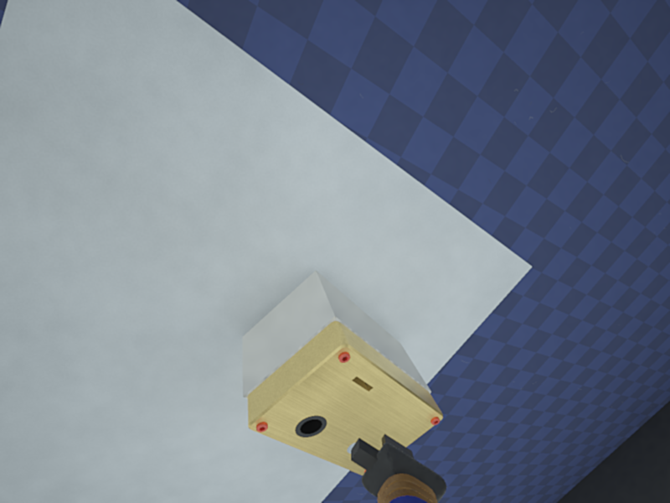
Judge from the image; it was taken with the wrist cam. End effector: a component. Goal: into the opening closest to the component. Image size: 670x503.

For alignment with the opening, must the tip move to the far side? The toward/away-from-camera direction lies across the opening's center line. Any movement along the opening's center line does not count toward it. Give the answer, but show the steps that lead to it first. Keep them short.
Tip at (396, 444), opening at (362, 384)
Gap along the axis ≈ 30.1 mm
Pushed straight in, it lands at (370, 384)
Its miss has a component of 3.4 px to the far side
Scale that way ≈ 1.31 px/mm
Offset = 3.4 / 1.31 = 2.6 mm
So: No

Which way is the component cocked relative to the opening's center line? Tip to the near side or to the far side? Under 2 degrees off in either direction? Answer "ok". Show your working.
If it were straight, the component would be seen about 64° from end-on
It's seen about 35° from end-on
Its back end leans 64 - 35 = 29° to the near side, so its tip points to the far side
So: Far side

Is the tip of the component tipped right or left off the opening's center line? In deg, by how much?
Right, 9 degrees

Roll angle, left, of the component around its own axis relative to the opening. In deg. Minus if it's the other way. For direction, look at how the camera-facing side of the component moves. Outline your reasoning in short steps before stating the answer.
Across its tip, its midline runs from (383, 435) to (409, 452)
Matched to the opening, that would run from (386, 432) to (407, 455)
So it's rolled about 16° left
So: 16
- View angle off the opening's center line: 54 degrees
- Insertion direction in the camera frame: [-0.26, -0.45, 0.86]
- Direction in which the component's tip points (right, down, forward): [0.07, -0.06, 1.00]
